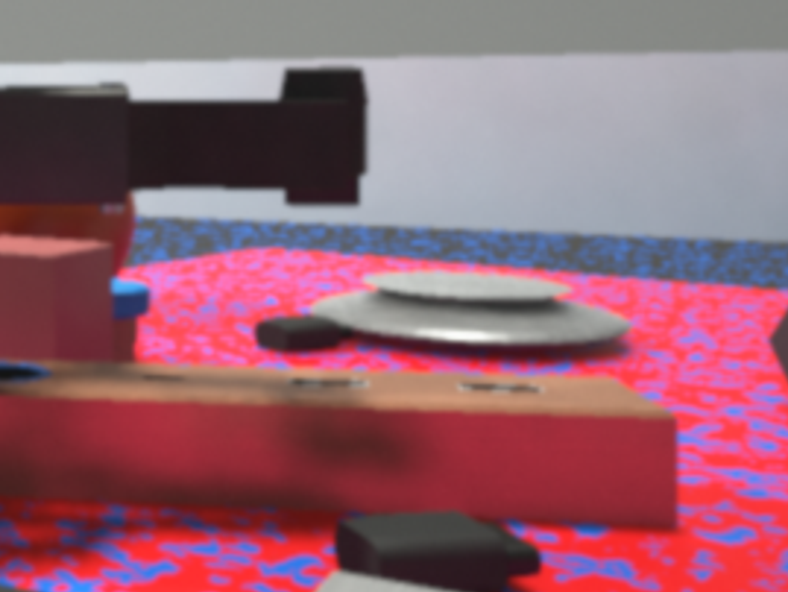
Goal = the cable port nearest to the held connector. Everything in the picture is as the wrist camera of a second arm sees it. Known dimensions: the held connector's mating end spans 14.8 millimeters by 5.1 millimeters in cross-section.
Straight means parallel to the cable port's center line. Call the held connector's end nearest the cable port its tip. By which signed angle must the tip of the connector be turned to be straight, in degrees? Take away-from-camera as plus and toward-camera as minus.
-6°

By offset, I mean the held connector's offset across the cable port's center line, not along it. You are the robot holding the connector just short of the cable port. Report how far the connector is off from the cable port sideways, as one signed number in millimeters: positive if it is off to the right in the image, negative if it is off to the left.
-1 mm
